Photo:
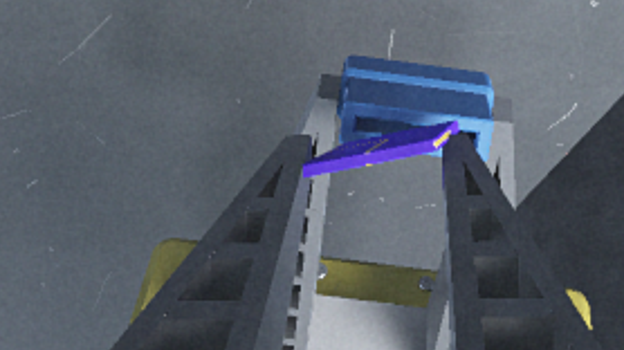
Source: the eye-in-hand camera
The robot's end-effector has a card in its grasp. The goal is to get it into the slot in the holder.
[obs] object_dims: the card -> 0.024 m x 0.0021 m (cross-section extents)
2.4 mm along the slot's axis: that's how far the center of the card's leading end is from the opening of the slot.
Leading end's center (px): (401, 136)
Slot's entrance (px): (416, 132)
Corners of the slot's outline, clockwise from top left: (357, 118), (476, 133), (474, 147), (355, 132)
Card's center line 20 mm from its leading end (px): (381, 149)
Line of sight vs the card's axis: 12.4°
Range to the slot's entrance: 19.0 cm
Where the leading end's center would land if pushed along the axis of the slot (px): (401, 131)

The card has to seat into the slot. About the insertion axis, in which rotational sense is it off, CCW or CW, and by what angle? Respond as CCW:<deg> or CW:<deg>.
CCW:21.7

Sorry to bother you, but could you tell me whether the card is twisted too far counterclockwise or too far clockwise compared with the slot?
Counterclockwise

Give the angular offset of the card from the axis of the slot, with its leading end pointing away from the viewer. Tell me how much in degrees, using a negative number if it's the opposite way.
19.1

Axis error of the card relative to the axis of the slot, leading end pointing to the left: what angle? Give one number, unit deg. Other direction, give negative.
-10.1

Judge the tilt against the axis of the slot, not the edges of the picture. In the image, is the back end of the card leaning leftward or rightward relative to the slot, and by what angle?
Leftward, 10.1°

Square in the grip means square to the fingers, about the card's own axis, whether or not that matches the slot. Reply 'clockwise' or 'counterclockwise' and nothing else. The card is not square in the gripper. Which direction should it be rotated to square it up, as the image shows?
clockwise
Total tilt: 21.5°
